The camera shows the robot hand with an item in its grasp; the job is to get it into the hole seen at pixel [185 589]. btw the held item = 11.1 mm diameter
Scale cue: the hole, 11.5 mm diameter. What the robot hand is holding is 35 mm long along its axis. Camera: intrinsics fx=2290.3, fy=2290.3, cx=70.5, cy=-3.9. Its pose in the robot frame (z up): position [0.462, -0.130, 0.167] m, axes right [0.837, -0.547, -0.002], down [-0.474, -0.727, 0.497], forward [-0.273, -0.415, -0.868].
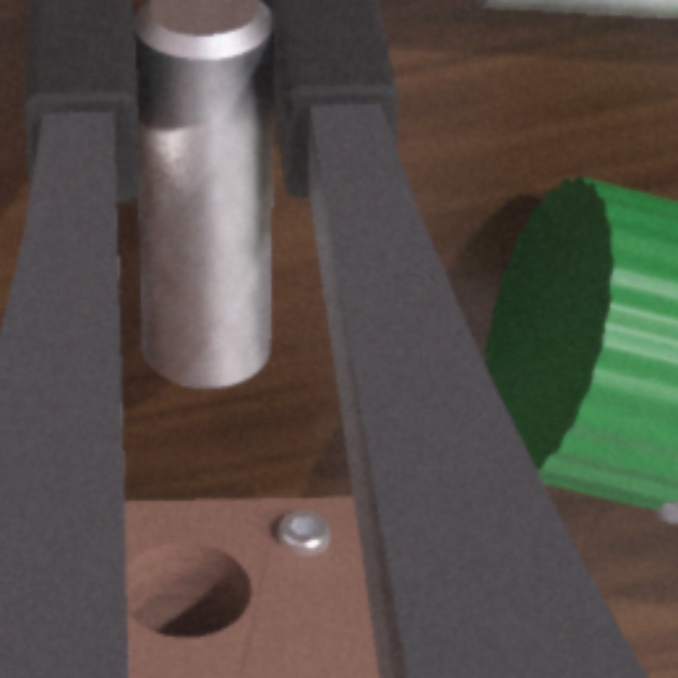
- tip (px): (206, 356)
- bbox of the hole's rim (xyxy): [120, 543, 251, 637]
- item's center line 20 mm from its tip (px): (204, 168)
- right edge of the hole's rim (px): (251, 590)
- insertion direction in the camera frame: [0.03, 0.87, 0.50]
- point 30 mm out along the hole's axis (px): (184, 313)
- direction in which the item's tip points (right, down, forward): [0.04, 0.86, 0.51]
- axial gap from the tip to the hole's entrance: 17.1 mm
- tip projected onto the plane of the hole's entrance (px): (206, 505)
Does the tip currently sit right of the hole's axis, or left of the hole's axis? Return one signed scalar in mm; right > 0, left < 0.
1.8
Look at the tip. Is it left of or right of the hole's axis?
right
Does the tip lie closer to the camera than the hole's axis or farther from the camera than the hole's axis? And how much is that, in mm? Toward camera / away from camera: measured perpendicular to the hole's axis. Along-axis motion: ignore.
10.5 mm farther
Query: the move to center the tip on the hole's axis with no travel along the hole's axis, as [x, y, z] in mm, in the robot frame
[-2.0, 1.2, 10.4]
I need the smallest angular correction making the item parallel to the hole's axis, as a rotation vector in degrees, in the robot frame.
[-1, 0, -1]
